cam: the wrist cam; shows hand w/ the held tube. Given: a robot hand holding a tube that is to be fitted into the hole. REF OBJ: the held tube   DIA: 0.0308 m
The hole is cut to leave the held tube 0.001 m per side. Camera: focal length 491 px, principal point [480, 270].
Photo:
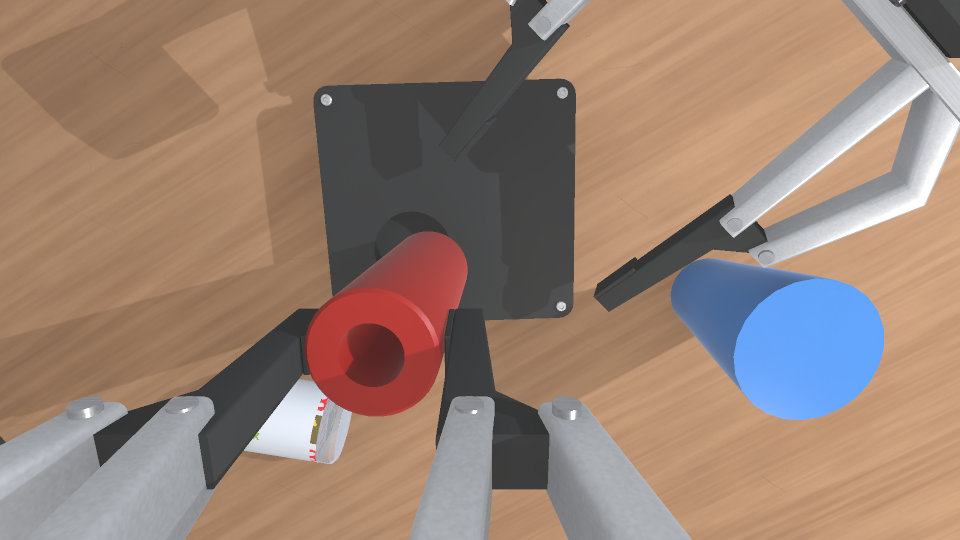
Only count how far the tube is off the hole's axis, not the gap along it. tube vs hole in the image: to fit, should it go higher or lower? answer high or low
high
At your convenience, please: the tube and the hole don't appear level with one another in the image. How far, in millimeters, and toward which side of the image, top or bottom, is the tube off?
Toward the bottom, 5 mm
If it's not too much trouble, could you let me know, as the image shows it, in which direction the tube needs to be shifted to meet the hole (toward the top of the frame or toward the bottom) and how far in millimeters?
Toward the top of the frame, 5 mm
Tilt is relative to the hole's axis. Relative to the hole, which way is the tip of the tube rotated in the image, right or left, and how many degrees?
Right, 3 degrees
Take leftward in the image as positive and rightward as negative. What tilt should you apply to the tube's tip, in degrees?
3°
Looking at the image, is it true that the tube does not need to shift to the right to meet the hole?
Yes
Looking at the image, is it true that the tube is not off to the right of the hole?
No
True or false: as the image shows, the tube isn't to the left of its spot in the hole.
True
